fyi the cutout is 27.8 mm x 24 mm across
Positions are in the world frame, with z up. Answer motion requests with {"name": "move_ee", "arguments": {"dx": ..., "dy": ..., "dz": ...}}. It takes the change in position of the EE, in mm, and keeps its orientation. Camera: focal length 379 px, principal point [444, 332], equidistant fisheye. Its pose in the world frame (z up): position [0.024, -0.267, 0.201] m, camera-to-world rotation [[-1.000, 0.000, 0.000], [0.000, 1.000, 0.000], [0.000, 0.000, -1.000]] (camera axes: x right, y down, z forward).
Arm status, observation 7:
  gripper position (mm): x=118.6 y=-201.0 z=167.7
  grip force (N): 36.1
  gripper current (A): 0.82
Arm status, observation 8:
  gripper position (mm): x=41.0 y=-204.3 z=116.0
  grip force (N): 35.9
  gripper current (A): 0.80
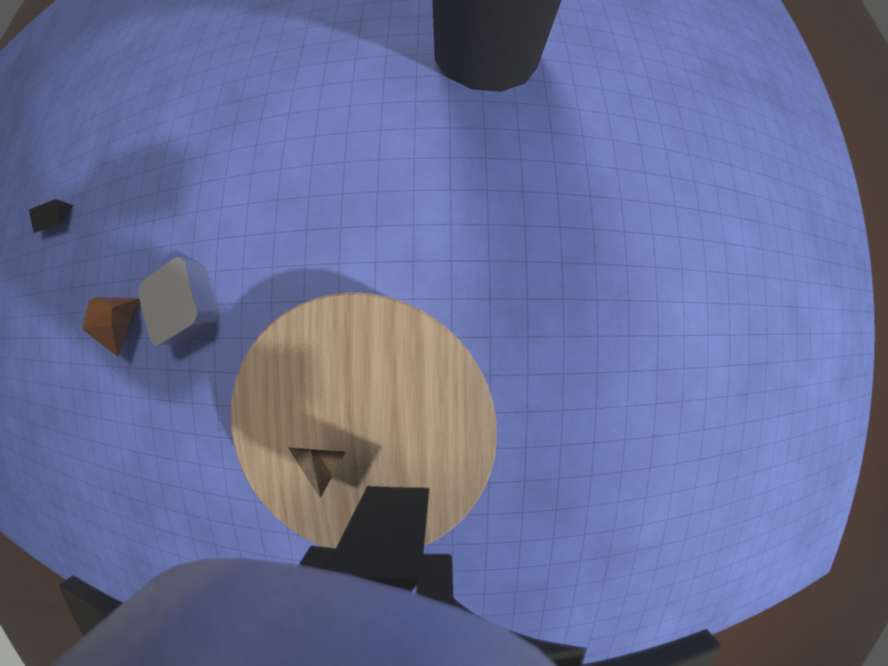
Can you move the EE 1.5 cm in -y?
{"name": "move_ee", "arguments": {"dx": 0.0, "dy": -15.0, "dz": 0.0}}

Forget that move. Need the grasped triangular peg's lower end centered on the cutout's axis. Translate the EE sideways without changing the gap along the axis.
{"name": "move_ee", "arguments": {"dx": 39.3, "dy": -3.9, "dz": 0.0}}

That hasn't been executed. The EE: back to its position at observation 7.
{"name": "move_ee", "arguments": {"dx": 77.6, "dy": 3.3, "dz": 51.7}}
